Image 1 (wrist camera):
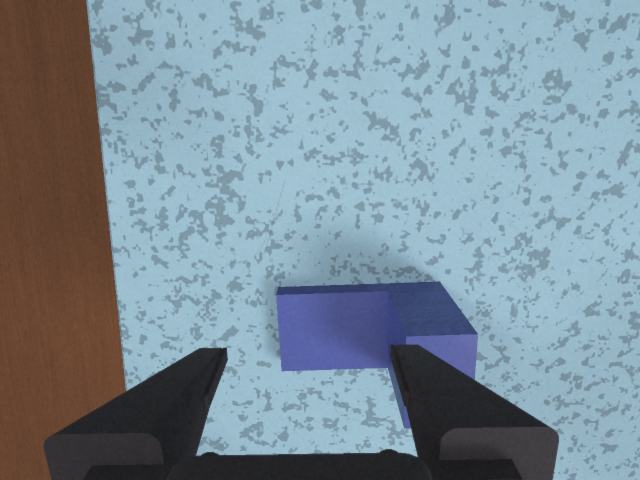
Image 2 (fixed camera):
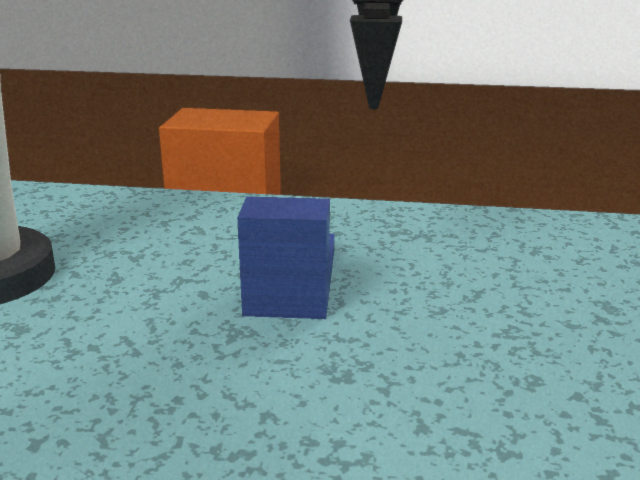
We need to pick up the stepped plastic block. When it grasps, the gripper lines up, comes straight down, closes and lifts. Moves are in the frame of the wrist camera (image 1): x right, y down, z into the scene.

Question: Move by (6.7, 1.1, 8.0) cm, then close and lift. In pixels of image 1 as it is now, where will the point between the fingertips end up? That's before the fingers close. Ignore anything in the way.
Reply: (440, 331)

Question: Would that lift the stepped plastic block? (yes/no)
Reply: yes
